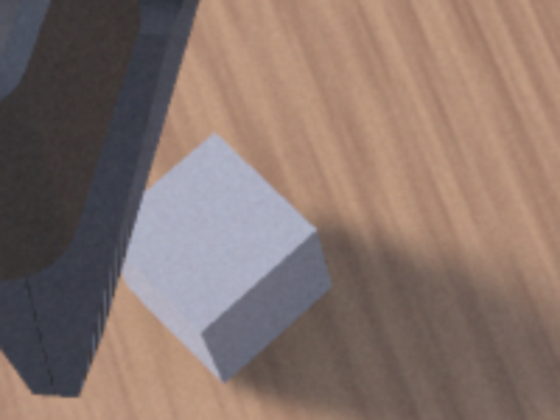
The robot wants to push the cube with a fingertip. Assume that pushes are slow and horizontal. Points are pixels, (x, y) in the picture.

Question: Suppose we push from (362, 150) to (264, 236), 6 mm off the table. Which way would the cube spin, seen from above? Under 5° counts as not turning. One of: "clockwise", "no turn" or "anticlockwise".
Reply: no turn
